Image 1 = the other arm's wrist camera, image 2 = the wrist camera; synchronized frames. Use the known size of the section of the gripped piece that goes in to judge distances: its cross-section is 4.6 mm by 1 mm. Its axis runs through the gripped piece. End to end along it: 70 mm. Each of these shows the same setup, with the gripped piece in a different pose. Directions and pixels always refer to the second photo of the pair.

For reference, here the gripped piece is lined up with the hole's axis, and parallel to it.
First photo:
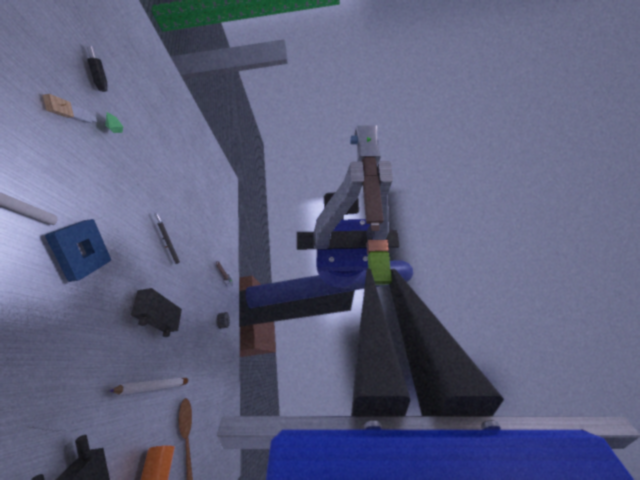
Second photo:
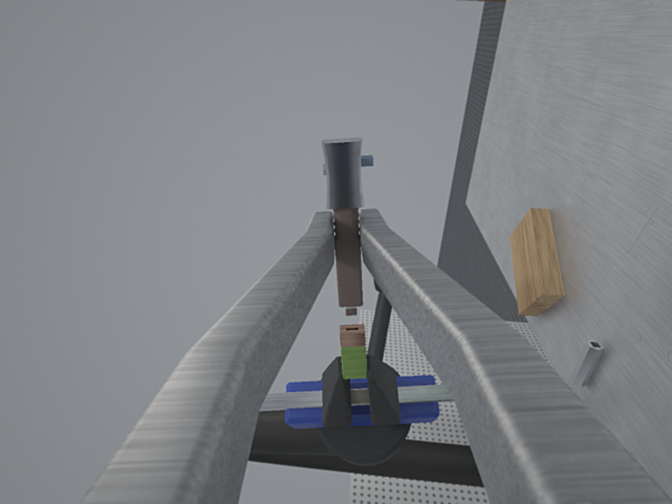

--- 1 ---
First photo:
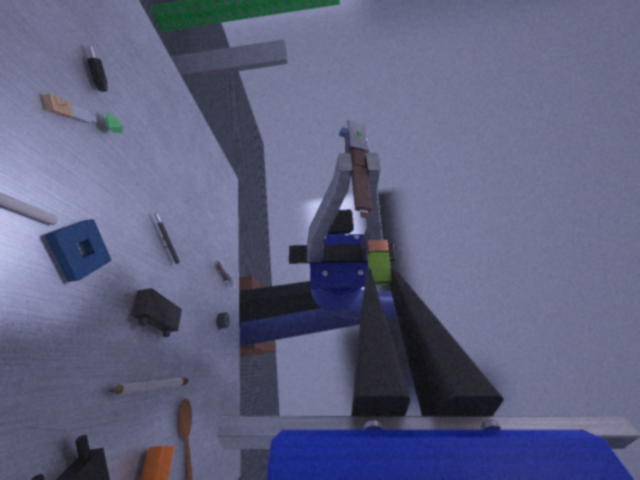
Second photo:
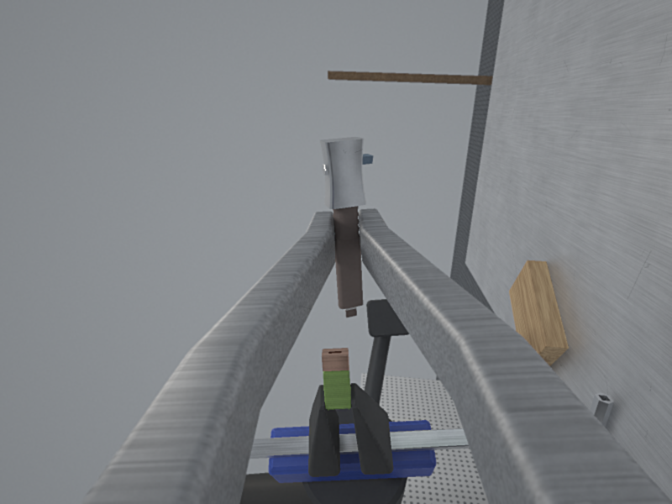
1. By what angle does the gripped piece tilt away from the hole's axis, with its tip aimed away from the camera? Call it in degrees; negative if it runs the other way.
8
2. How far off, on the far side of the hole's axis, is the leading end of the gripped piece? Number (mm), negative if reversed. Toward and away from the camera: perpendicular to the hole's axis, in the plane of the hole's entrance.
7.2
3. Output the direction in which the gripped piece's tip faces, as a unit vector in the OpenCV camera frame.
[0.06, 0.93, 0.36]

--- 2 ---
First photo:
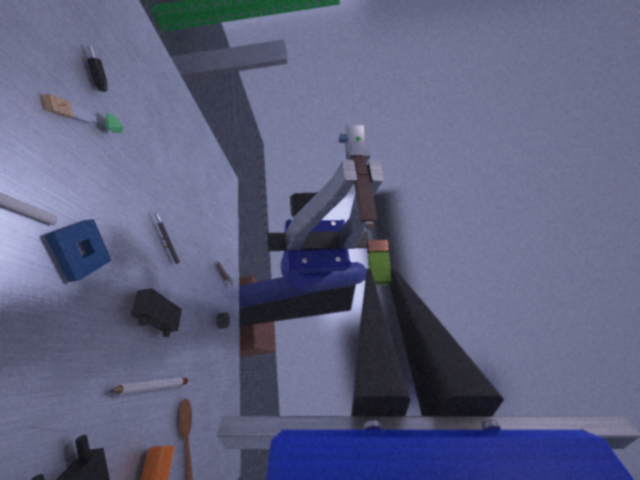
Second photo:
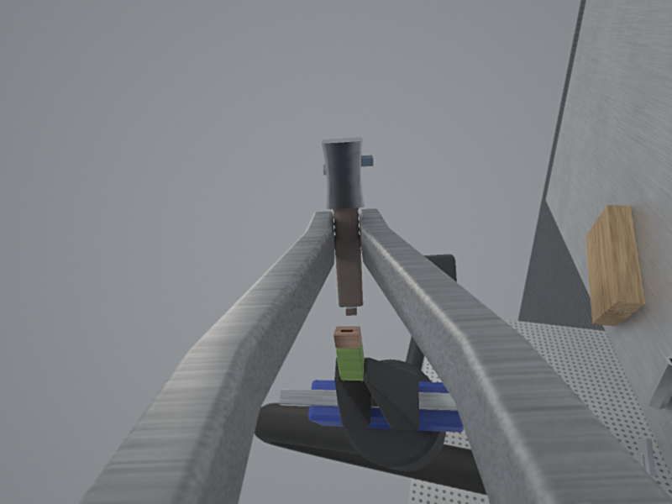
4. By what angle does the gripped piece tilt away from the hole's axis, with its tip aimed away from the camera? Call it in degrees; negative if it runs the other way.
1
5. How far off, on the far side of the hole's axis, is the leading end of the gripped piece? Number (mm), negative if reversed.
-0.9
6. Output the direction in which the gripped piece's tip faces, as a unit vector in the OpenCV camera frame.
[0.06, 0.92, 0.39]

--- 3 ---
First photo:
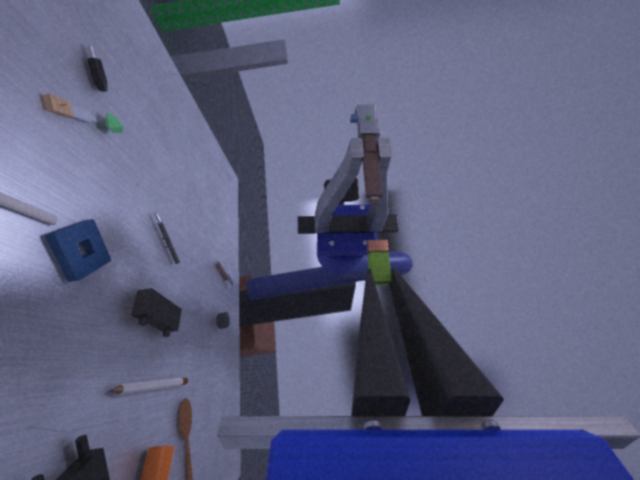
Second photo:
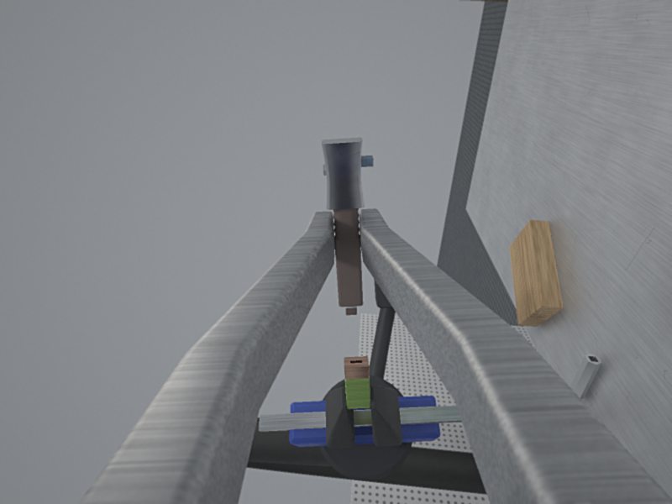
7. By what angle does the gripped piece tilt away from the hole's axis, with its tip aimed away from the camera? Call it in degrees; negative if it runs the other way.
0
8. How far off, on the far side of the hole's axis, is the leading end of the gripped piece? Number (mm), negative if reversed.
1.4
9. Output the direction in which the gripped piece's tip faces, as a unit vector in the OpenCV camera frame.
[0.06, 0.91, 0.40]

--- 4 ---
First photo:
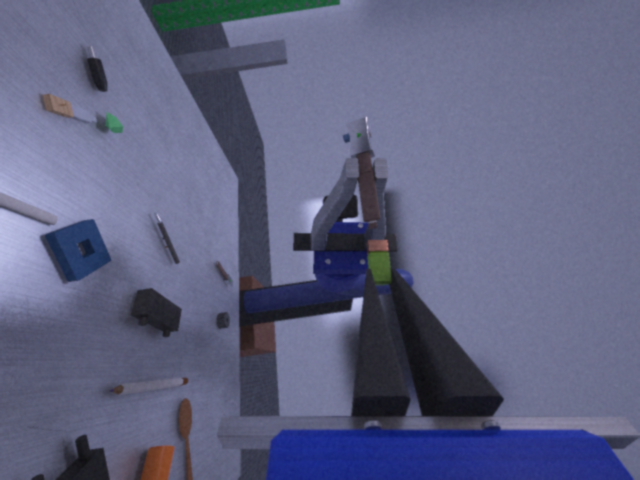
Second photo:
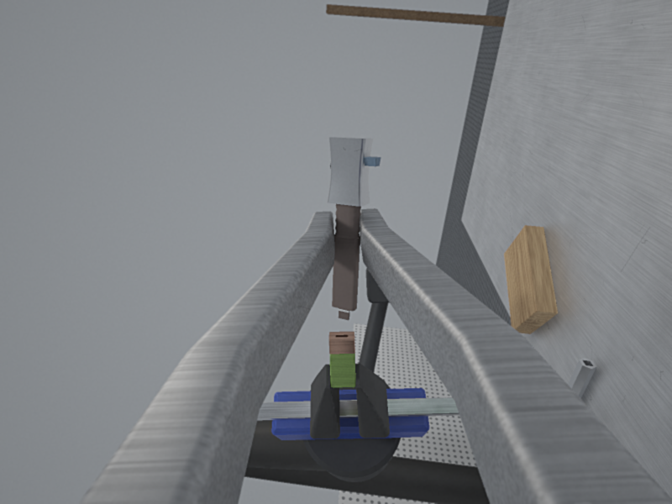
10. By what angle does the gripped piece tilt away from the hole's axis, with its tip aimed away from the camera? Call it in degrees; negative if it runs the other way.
-4
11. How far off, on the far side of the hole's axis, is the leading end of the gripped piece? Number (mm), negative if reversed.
-0.9
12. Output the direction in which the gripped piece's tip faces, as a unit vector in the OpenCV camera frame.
[-0.03, 0.96, 0.29]
